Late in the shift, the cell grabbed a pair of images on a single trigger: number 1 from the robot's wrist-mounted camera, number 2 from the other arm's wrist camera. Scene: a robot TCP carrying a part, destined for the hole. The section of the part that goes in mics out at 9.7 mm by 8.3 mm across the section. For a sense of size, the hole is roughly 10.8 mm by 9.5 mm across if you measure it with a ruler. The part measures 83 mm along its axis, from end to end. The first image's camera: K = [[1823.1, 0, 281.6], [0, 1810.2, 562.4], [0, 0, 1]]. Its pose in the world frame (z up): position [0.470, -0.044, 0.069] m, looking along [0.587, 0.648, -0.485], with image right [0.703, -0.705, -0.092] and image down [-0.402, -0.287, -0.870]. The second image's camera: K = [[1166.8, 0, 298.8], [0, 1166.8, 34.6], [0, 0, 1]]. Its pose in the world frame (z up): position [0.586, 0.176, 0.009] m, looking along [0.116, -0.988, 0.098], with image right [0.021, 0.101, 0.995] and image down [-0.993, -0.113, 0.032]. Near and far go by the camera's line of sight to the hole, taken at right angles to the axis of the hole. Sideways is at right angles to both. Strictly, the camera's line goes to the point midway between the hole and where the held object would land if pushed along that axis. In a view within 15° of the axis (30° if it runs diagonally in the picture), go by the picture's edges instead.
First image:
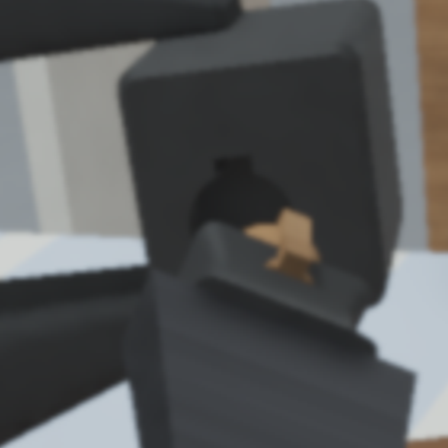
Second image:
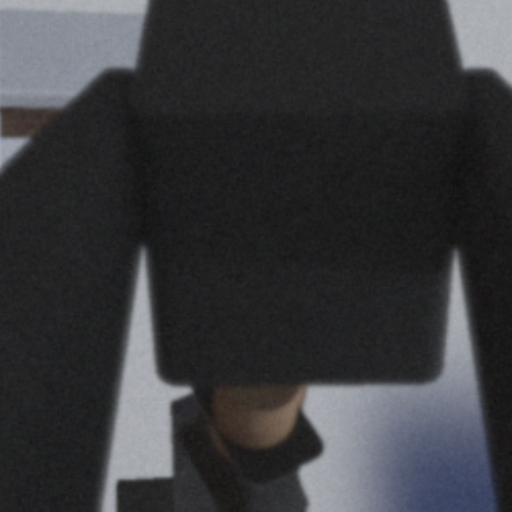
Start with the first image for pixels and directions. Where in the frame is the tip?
(270, 270)
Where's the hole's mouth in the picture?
(242, 225)
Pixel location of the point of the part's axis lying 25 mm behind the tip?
(270, 411)
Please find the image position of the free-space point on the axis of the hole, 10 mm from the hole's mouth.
(226, 255)
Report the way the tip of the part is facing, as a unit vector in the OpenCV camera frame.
[-0.01, -0.53, 0.85]
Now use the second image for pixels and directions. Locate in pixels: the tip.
(260, 376)
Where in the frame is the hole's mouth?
(268, 310)
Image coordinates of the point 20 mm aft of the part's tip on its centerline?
(238, 487)
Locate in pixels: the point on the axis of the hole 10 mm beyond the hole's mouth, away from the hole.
(269, 387)
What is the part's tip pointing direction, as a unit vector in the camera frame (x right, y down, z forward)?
[0.14, -0.78, -0.61]
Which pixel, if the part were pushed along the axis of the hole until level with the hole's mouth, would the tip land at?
(258, 278)
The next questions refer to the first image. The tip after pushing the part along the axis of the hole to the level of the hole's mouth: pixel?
(287, 230)
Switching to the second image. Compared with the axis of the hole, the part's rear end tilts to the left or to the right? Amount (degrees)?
Left, 8°
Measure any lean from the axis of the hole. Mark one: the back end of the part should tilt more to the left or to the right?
right
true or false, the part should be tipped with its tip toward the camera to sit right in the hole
false
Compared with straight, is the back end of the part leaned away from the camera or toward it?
Away from the camera
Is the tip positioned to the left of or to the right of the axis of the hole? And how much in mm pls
Left, 1 mm
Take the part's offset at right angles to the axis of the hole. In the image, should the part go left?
No
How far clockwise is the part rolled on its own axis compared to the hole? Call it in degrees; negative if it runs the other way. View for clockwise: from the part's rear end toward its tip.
32
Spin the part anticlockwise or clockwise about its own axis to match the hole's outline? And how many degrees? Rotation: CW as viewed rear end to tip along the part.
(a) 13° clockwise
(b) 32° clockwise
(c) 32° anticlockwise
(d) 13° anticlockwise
c
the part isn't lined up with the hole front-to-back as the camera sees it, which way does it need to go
forward, toward the camera
